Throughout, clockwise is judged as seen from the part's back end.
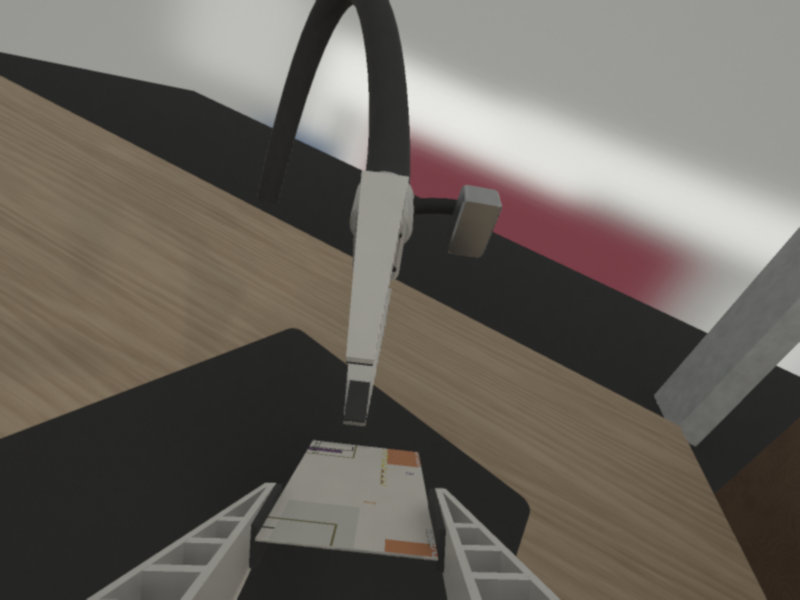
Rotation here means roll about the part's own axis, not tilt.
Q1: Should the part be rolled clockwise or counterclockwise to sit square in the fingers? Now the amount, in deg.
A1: 4 degrees counterclockwise

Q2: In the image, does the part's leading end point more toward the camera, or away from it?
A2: away
